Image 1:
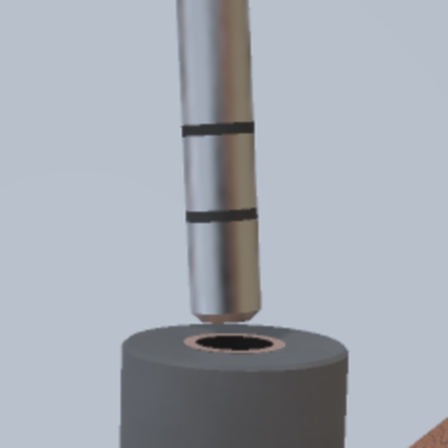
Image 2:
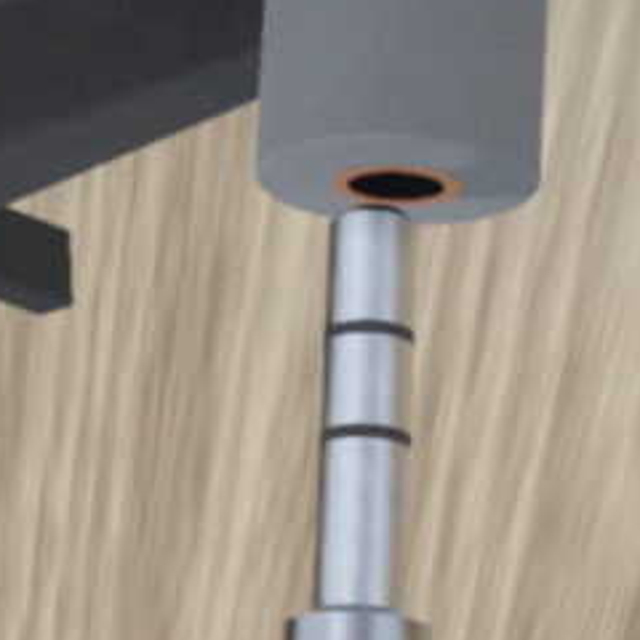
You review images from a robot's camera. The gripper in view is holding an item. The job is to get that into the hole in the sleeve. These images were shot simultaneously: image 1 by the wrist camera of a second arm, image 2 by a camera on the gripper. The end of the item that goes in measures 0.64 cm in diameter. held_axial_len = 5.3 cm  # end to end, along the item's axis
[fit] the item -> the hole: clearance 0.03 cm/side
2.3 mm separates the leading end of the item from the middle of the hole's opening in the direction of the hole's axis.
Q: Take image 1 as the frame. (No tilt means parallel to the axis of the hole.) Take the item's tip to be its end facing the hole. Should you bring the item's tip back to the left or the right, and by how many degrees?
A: The left, 4°
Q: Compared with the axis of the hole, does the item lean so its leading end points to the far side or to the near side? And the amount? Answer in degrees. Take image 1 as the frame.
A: 3 deg to the near side
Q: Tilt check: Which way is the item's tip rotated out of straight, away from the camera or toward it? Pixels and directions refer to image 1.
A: The tip is rotated 3° toward the camera.
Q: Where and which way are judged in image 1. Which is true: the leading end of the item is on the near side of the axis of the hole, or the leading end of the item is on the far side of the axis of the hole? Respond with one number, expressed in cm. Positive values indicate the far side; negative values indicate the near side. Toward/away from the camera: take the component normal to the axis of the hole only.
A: -0.12
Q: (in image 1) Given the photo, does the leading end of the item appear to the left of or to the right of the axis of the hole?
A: Left
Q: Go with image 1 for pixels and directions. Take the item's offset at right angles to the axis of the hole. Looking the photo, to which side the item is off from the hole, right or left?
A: Left
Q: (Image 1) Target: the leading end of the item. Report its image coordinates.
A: (226, 320)
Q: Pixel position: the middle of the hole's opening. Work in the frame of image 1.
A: (234, 343)
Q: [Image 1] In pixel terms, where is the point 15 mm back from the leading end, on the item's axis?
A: (218, 152)
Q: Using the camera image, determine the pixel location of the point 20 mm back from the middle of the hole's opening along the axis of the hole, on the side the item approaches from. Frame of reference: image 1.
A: (241, 120)
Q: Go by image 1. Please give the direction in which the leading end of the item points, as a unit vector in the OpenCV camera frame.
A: [0.06, 0.99, 0.13]
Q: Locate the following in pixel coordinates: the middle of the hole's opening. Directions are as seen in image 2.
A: (395, 185)
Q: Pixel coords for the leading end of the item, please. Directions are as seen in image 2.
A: (373, 215)
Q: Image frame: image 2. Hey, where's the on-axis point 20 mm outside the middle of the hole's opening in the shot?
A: (381, 459)
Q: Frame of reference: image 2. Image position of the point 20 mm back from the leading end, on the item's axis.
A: (363, 485)
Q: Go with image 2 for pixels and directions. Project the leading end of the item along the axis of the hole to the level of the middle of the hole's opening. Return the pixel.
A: (375, 184)
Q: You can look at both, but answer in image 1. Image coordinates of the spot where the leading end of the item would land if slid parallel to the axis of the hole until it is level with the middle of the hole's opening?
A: (225, 345)
